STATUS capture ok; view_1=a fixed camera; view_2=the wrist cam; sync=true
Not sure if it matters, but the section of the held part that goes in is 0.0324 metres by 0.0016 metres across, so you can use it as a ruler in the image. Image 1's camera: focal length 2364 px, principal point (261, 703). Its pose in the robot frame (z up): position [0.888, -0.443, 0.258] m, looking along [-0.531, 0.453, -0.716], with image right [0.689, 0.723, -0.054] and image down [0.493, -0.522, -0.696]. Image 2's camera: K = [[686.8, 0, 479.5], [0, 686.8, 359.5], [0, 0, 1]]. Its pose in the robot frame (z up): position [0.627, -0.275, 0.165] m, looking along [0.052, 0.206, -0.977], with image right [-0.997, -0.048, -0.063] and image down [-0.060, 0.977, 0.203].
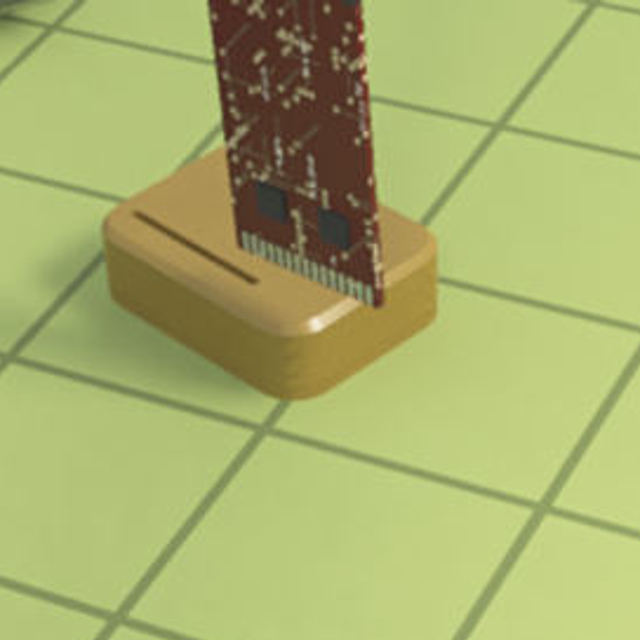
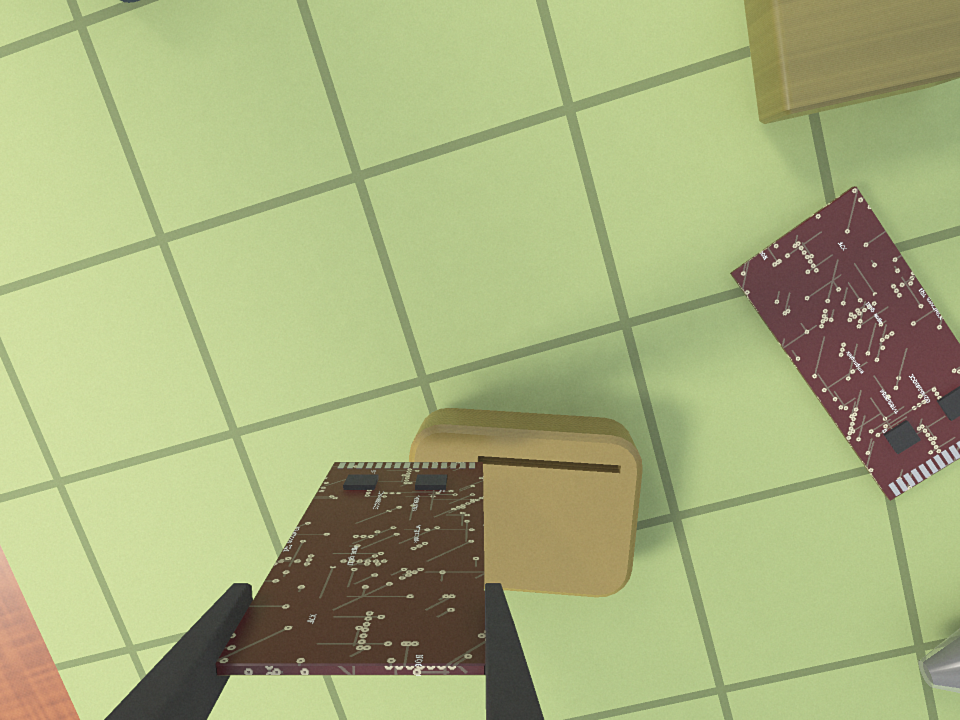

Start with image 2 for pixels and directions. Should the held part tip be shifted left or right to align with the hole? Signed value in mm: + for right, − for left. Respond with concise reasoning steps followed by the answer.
Leading end at (408, 465), hole at (548, 464)
Gap along the axis ≈ 8.9 mm
Pushed straight in, it lands at (415, 451)
Its miss has a component of 133.7 px left
Scale that way ≈ 4.35 px/mm
Offset = 133.7 / 4.35 = 30.7 mm
Answer: 30.7
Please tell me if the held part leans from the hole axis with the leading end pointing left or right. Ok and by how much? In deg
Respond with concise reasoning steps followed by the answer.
Leading end at (408, 465)
50 mm back along its center line: (374, 585)
If it were straight, that would be at (353, 584)
The difference has a component of 21.2 px right
At about 6.77 px/mm, that's 21.2 / 6.77 = 3.1 mm
Its tail end leans asin(3.1 / 50) = 4° that way, so its leading end points left
Answer: Left, 4°
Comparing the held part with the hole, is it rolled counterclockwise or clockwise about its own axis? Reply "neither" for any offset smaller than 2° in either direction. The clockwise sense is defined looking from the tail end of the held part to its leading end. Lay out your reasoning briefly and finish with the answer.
Across its leading end, its midline runs from (334, 465) to (483, 465)
Matched to the hole, that would run from (334, 461) to (483, 468)
So it's rolled about 3° counterclockwise
Answer: Counterclockwise
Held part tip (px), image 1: (309, 276)
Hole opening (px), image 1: (193, 246)
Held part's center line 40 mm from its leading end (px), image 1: (288, 59)
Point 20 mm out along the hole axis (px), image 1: (184, 149)
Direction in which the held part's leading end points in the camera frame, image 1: [0.10, 0.73, 0.68]
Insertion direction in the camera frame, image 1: [0.05, 0.70, 0.72]
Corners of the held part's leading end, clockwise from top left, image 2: (334, 461), (483, 461), (483, 468), (335, 468)
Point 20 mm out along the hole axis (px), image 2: (552, 499)
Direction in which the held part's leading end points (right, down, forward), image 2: [0.00, -0.21, 0.98]
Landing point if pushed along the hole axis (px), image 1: (311, 319)
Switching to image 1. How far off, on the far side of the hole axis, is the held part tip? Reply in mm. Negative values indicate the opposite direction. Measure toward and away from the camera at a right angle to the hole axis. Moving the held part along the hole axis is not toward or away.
-23.9
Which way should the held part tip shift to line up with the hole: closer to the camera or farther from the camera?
Farther
